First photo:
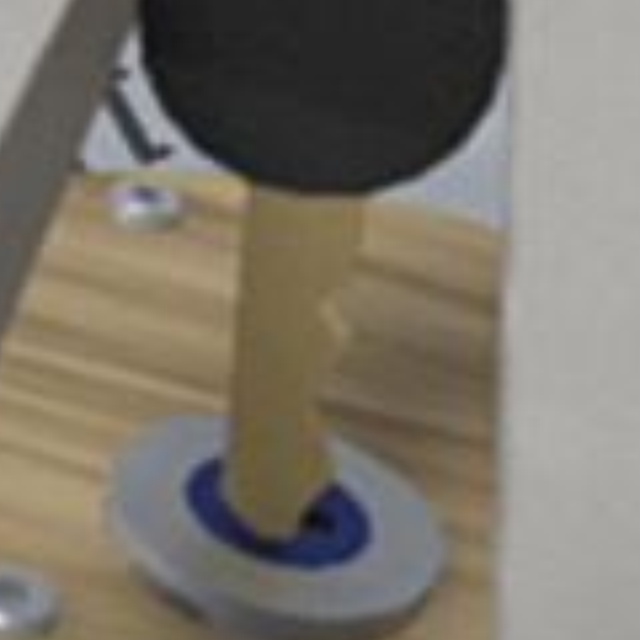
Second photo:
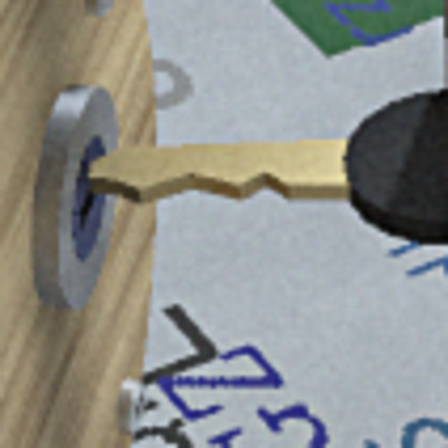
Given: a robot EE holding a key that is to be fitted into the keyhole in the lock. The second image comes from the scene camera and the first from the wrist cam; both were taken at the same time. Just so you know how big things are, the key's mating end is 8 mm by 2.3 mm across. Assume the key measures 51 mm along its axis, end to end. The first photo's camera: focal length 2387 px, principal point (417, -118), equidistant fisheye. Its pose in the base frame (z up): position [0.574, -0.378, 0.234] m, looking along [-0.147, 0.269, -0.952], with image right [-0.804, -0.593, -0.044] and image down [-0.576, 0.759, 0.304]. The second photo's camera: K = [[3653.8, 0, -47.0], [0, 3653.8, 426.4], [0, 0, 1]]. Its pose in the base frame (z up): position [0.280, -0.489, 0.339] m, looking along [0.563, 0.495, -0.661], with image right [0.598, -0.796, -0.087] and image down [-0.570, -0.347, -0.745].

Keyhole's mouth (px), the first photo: (278, 509)
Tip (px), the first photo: (276, 527)
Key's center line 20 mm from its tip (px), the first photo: (298, 287)
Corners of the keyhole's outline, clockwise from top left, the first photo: (223, 483), (336, 515), (334, 536), (219, 504)
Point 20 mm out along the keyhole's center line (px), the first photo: (353, 276)
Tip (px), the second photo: (91, 178)
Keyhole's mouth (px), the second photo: (89, 198)
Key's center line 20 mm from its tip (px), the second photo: (273, 171)
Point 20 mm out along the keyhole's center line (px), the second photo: (266, 219)
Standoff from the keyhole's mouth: 0.4 mm
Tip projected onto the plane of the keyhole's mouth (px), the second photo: (87, 177)
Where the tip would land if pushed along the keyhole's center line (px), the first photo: (275, 532)
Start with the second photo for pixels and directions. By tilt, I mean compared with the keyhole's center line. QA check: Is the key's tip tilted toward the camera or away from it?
The tip is tilted 6° toward the camera.
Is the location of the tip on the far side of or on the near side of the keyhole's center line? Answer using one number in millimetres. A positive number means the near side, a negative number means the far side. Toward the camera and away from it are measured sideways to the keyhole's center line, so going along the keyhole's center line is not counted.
1.9
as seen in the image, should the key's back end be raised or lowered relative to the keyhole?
it should be lowered.
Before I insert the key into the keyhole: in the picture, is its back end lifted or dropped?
Lifted
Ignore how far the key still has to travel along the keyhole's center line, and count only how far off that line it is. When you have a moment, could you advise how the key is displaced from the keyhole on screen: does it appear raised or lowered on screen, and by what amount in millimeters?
Raised, 2.3 mm
